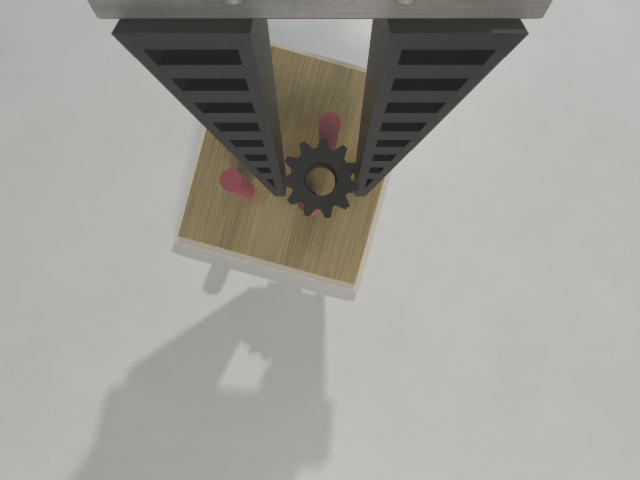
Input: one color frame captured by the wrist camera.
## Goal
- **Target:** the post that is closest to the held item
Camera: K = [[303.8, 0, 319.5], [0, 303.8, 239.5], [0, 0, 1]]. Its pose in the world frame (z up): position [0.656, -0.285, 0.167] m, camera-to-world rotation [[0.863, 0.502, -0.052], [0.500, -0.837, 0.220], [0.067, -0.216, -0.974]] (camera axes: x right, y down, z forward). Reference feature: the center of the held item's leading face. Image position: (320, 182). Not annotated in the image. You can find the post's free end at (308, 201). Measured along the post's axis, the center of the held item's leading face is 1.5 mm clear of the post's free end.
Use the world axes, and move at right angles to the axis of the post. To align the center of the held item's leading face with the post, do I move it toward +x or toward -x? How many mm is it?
-x, 0.5 mm
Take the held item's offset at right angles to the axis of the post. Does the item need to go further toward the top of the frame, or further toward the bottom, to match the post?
Further toward the bottom
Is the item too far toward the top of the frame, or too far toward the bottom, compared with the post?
Too far toward the top
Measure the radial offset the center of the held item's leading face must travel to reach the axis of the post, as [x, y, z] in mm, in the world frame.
[-0.5, -9.4, -2.3]
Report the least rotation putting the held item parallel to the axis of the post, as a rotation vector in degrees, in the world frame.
[-5, -3, 0]
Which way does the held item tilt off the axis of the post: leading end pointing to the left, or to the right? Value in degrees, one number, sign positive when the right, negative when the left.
0
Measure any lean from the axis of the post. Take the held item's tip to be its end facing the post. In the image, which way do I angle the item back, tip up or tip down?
Tip down
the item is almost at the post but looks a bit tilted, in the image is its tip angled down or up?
its tip is angled up.
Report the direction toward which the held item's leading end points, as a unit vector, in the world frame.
[-0.11, 0.31, -0.94]
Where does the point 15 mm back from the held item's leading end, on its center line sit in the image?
(320, 179)
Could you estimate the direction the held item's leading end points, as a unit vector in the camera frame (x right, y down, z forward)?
[0.00, -0.11, 0.99]
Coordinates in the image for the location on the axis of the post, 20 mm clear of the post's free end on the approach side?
(306, 195)
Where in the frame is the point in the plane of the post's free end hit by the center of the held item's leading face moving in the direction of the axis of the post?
(320, 182)
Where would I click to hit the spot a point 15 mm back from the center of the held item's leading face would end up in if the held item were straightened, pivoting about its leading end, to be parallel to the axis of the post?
(320, 175)
